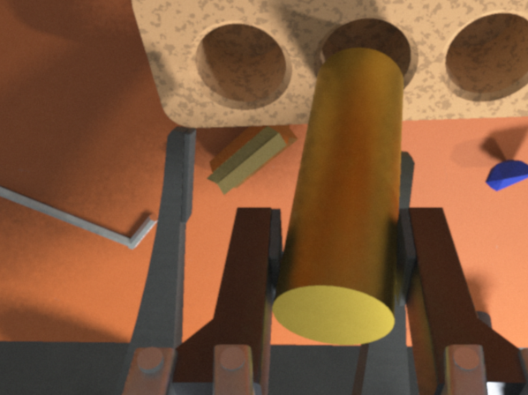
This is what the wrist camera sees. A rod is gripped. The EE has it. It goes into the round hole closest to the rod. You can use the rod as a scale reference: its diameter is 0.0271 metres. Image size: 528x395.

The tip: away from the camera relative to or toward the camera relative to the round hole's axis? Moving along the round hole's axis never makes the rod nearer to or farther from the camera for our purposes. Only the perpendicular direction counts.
Away

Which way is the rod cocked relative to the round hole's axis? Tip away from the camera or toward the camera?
Toward

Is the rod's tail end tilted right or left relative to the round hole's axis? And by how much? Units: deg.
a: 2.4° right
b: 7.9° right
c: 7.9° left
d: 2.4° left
c

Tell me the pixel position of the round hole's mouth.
[365, 63]

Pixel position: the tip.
[359, 84]

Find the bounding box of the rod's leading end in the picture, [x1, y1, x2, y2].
[316, 47, 403, 117]

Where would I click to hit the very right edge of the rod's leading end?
[403, 82]

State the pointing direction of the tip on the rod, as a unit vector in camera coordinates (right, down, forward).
[0.13, -0.78, 0.61]

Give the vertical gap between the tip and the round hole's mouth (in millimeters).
5 mm

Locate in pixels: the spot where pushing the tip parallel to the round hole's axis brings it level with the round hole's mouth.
[358, 74]

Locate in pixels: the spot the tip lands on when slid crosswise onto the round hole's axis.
[367, 73]
